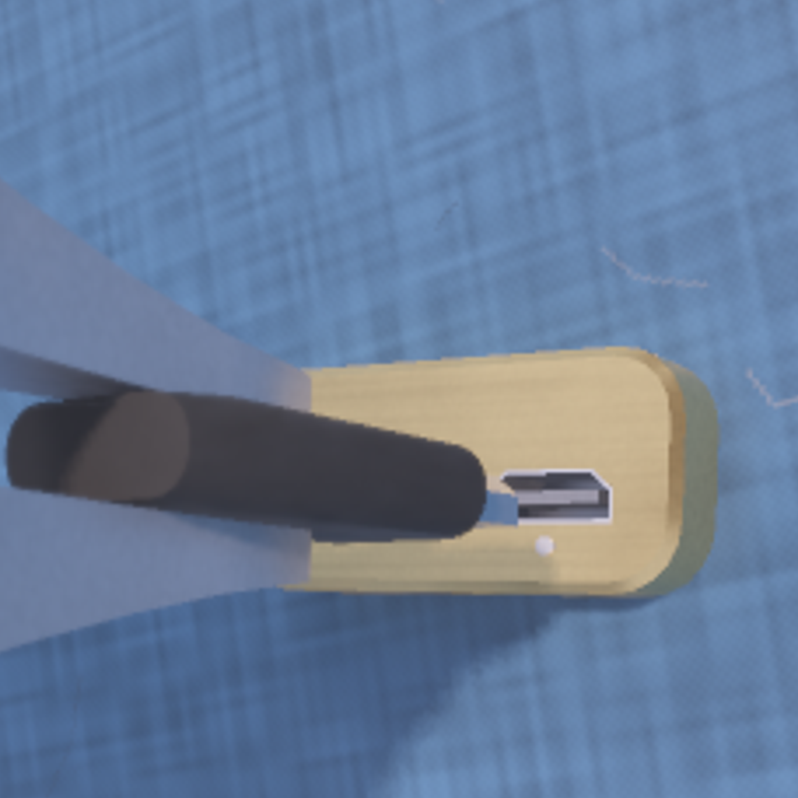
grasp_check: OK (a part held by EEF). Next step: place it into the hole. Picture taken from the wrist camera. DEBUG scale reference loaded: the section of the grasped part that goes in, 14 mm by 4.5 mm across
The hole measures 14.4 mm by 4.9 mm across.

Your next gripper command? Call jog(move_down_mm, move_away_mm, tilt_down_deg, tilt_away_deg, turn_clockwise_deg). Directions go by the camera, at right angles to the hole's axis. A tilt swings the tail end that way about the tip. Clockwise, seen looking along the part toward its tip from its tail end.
jog(-2.4, 3.9, 0, 0, 2)
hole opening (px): (547, 496)
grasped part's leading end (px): (451, 504)
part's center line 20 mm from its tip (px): (318, 483)
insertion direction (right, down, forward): [0.51, 0.01, 0.86]
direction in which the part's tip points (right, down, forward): [0.51, 0.01, 0.86]
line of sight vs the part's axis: 32 deg
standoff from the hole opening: 24.8 mm
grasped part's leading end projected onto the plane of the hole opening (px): (575, 524)
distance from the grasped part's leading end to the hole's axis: 4.5 mm
